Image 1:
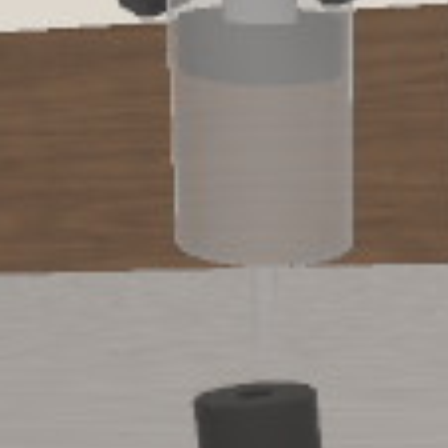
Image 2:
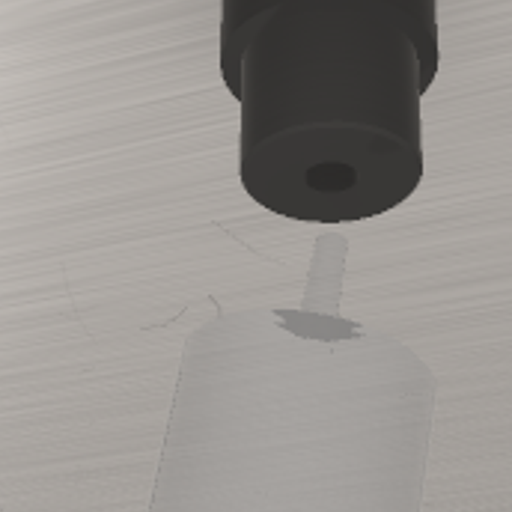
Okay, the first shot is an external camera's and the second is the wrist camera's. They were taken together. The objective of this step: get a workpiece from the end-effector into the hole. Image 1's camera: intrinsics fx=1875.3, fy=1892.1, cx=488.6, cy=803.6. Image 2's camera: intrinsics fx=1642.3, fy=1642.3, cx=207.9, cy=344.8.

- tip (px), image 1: (266, 352)
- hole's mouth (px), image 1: (254, 393)
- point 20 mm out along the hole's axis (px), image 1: (237, 240)
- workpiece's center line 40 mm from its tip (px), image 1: (260, 38)
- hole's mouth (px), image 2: (331, 177)
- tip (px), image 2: (331, 241)
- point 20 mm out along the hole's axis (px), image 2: (334, 371)
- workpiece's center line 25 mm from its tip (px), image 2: (289, 482)
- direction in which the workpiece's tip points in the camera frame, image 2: [0.18, -0.86, 0.48]
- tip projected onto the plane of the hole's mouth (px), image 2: (331, 196)
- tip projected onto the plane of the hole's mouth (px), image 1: (269, 389)
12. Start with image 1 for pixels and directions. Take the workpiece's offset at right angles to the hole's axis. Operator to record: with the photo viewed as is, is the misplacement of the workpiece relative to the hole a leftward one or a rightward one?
Rightward
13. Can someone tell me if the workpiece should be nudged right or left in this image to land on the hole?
It should be nudged left.
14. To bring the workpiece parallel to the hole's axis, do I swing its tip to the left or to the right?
right
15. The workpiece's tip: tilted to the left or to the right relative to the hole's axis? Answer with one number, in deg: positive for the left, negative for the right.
+5
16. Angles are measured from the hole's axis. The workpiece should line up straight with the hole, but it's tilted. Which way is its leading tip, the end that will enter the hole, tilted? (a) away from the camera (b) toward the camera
a
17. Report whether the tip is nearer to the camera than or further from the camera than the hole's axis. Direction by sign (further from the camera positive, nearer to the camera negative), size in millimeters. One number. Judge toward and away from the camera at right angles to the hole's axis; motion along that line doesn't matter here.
+2.4
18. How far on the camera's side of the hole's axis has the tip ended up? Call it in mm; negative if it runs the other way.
-2.4
